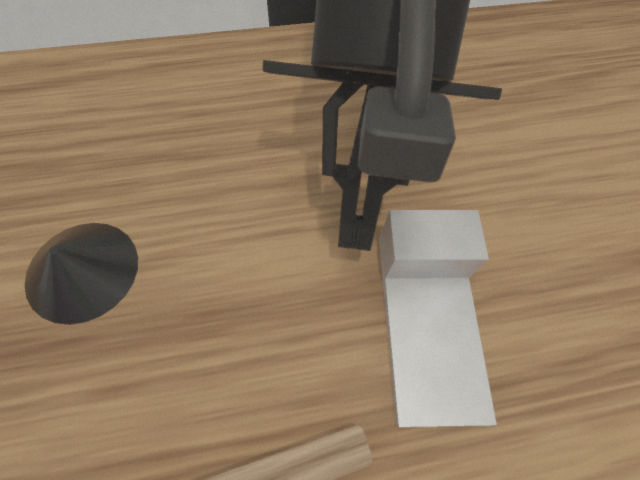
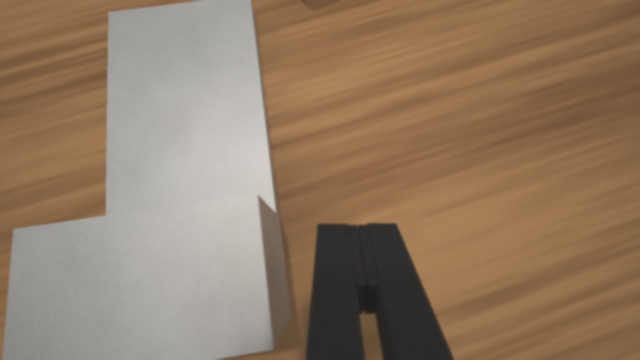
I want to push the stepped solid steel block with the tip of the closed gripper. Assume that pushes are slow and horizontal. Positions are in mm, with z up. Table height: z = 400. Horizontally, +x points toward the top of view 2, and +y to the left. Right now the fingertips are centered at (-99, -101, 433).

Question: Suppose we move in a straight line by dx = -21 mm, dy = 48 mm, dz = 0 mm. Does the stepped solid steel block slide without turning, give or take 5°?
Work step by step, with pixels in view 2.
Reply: The push goes from (356, 238) to (171, 322).
In view 2, it goes mostly left.
The center of mass is at (183, 204). Projected to the push's height, it's at (157, 193).
The push's line passes below the center of mass.
Pushing left, below the center of mass, turns it clockwise.
Answer: No
